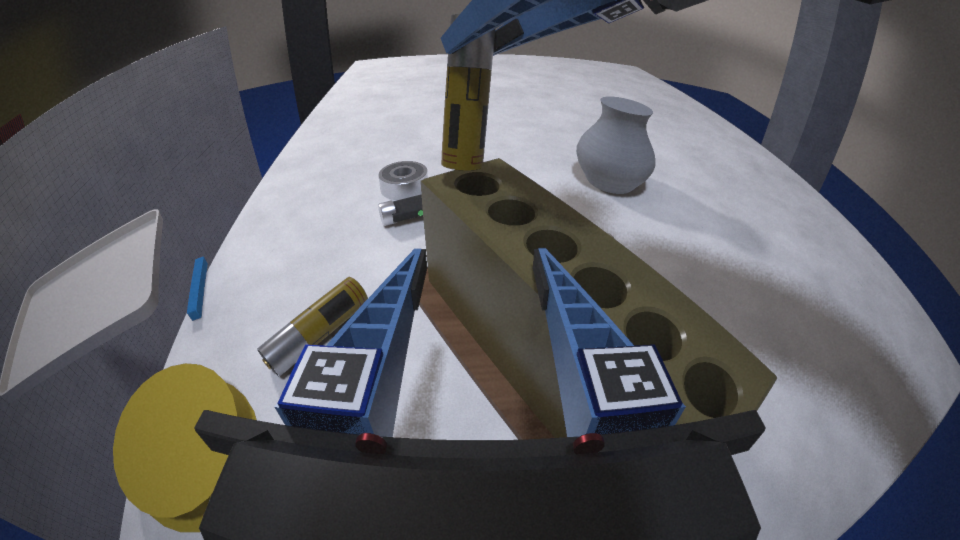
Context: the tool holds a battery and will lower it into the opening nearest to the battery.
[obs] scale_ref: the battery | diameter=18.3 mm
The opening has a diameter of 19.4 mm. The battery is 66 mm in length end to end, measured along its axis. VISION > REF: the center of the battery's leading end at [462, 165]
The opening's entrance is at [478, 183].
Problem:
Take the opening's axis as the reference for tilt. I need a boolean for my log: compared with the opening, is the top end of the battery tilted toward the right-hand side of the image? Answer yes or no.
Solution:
yes

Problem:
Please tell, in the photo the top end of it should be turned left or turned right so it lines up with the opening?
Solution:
left

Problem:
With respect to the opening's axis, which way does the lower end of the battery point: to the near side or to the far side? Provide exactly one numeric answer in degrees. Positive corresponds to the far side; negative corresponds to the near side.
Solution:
-13

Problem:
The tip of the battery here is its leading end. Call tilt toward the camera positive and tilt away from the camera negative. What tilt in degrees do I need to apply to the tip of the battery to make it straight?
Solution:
-13°

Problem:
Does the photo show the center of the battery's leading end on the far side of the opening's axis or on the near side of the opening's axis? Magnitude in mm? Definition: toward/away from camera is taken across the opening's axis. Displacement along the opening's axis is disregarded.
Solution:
near side, 0.7 mm
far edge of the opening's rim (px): [478, 173]
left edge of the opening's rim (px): [456, 183]
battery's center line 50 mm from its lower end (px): [470, 51]
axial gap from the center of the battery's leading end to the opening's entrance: 9.2 mm
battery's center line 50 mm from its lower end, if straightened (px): [462, 52]
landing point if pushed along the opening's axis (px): [462, 183]
